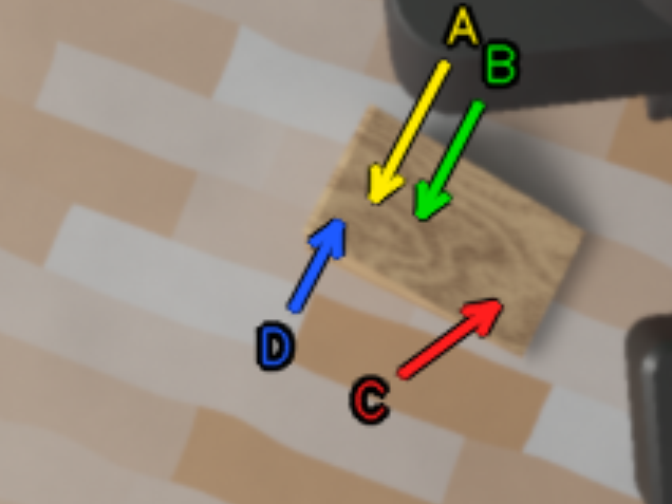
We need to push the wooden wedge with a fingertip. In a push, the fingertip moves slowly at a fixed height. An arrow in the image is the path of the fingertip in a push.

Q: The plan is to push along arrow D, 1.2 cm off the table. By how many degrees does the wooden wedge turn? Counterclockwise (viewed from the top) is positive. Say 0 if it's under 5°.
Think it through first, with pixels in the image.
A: The push goes from (294, 307) to (337, 225).
In the image, it goes mostly up.
The center of mass is at (417, 221).
The push's line passes left of the center of mass.
Pushing up, left of the center of mass, turns it clockwise.
Answer: -20
